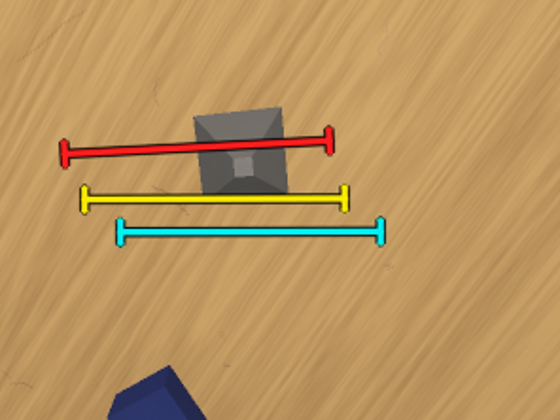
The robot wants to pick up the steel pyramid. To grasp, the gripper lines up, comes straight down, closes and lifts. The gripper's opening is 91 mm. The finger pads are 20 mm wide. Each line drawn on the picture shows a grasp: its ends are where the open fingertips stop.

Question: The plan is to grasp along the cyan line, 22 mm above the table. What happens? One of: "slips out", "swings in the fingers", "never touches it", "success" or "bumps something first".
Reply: never touches it
